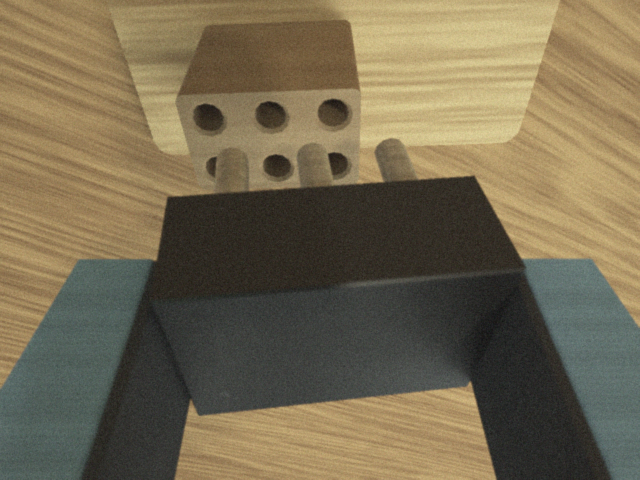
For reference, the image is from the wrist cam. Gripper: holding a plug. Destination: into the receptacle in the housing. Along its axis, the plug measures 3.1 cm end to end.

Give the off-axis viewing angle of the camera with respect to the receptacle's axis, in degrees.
35
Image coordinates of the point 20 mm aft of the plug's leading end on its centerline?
[328, 282]
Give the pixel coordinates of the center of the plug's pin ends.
[312, 186]
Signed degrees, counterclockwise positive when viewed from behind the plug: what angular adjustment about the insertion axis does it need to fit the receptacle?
+3
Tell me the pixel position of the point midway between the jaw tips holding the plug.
[334, 315]
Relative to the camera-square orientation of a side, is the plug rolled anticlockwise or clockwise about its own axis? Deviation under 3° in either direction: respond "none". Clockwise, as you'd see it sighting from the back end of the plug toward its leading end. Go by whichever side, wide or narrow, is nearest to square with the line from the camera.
clockwise
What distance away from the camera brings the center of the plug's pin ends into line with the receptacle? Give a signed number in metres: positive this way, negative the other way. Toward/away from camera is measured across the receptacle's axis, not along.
0.0062
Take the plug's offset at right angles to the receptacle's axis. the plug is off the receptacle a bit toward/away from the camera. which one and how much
toward, 6.2 mm
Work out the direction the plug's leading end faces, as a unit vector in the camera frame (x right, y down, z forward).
[-0.12, -0.71, 0.69]
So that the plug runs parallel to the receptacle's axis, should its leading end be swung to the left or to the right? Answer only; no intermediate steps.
right
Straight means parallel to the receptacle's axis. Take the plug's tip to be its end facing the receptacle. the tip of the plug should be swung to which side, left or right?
right
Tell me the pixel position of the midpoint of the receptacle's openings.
[273, 143]
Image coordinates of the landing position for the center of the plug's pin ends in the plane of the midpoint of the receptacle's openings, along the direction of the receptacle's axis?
[312, 119]
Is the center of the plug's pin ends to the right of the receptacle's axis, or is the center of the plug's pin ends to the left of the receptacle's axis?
right
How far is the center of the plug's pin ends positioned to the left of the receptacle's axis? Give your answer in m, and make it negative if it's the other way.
-0.0073
